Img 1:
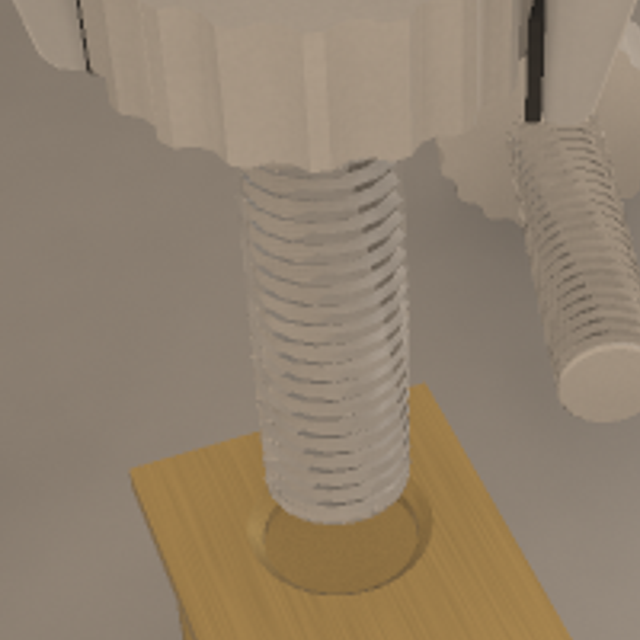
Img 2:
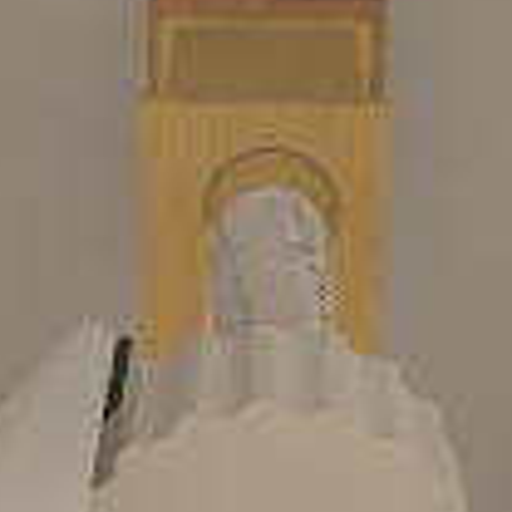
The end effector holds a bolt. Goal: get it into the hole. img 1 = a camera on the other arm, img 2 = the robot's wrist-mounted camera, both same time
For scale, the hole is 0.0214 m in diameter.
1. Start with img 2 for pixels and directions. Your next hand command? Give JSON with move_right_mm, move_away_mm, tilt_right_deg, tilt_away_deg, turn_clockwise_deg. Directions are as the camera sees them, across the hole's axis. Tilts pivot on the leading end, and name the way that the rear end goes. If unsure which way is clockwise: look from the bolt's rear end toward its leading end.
{"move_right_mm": 0.0, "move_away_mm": 0.0, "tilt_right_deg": 0, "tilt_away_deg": 0, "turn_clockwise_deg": 0}

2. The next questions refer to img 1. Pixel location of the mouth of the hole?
(340,523)

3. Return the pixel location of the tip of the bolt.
(338,473)

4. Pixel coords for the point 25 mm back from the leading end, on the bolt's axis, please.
(330,338)

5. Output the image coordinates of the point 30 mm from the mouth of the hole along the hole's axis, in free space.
(332,368)

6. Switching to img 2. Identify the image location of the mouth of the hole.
(271,211)

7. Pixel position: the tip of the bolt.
(270,237)

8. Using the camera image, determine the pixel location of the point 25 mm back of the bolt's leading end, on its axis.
(270,309)

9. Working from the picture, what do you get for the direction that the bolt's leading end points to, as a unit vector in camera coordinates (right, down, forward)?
[0.00, -0.29, 0.96]

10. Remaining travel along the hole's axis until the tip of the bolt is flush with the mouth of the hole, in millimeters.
10 mm

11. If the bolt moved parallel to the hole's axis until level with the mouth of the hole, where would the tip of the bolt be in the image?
(271,211)

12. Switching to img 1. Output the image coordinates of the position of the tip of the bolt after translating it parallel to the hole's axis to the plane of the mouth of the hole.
(340,523)
